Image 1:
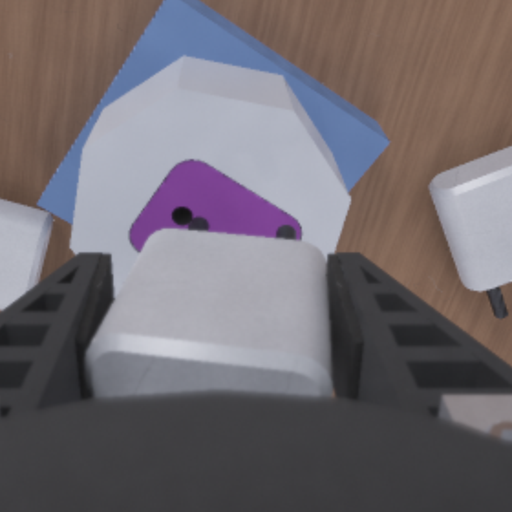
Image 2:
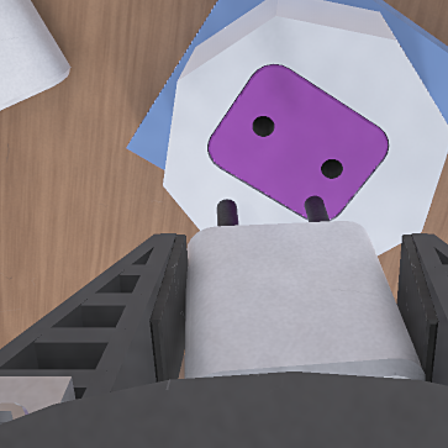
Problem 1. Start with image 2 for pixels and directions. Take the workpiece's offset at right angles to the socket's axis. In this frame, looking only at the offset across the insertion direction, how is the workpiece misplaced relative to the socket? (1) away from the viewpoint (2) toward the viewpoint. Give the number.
1
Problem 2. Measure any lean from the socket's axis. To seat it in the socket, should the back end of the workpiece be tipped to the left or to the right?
left
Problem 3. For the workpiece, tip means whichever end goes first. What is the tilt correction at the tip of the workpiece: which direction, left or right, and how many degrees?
Right, 7.8°
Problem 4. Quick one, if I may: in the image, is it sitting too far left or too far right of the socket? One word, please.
left
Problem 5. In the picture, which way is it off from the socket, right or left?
left
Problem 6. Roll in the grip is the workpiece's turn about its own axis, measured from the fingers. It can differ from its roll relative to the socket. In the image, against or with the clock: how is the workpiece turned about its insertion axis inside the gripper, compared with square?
with the clock
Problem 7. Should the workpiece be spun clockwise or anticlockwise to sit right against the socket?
clockwise
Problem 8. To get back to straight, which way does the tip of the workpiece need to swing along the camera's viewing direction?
Away from the camera
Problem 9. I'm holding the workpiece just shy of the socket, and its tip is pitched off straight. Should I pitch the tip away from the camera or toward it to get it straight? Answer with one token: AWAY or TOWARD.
AWAY
